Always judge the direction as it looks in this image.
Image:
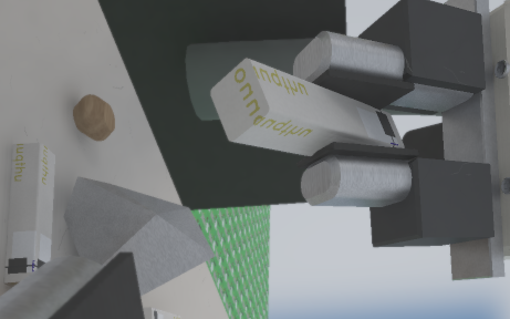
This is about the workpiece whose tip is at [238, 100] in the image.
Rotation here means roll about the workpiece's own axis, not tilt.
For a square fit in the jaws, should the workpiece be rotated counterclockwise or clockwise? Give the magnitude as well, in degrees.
Clockwise, 19°
